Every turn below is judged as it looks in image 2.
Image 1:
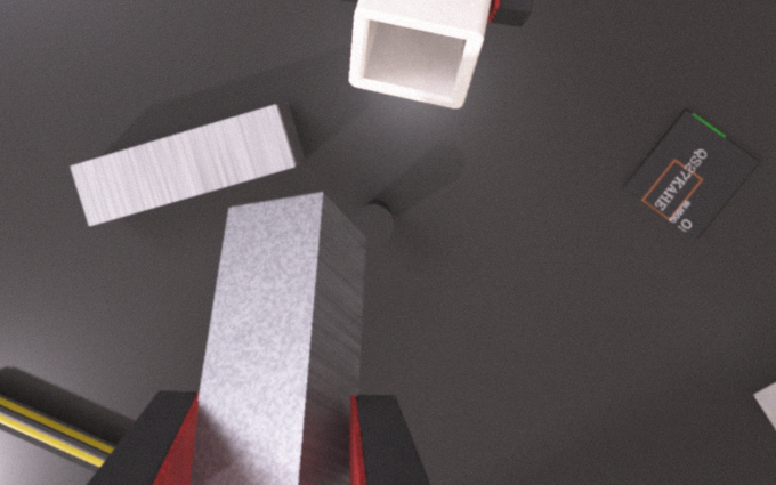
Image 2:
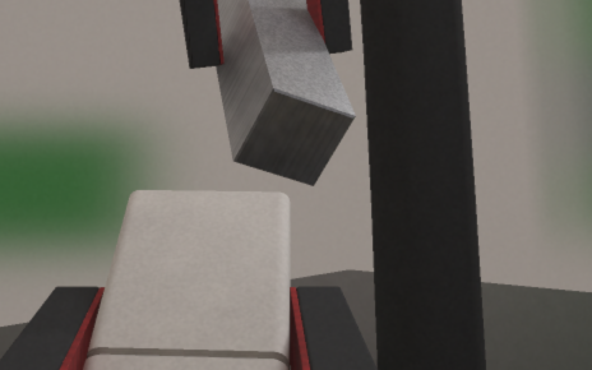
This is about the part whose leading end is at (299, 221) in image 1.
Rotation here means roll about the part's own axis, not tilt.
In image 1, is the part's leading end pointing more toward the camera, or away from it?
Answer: away
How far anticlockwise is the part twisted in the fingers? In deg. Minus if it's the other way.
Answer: -26
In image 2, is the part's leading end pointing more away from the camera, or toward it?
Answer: toward
